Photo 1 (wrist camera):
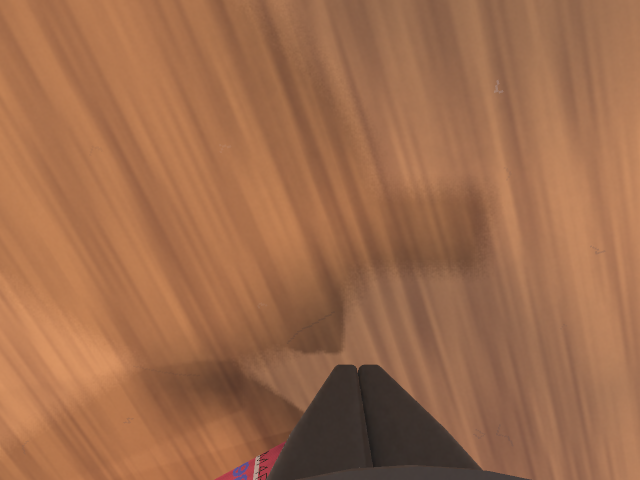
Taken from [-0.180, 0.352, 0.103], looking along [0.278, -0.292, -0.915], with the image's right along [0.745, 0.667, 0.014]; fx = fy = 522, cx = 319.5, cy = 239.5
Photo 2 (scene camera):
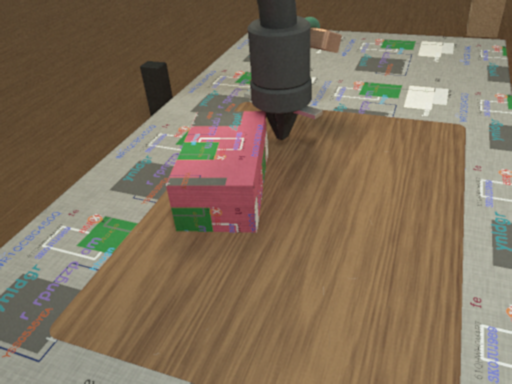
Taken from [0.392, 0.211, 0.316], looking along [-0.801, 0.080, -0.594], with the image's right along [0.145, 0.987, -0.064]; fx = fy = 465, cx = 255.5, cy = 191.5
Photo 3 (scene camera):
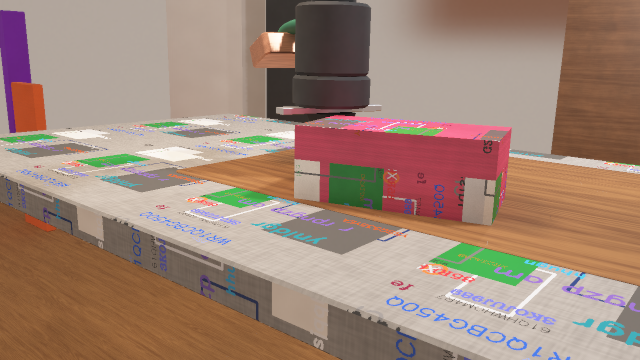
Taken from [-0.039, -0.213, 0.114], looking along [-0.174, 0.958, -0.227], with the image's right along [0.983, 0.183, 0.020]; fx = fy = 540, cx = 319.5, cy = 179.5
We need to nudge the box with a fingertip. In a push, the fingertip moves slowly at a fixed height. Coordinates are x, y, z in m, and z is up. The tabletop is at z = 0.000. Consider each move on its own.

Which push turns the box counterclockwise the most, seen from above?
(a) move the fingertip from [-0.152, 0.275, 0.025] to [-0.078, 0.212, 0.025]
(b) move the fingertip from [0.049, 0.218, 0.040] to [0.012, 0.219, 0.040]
(a)

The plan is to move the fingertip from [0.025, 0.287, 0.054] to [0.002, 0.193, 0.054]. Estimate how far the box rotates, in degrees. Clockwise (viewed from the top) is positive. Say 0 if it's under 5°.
34
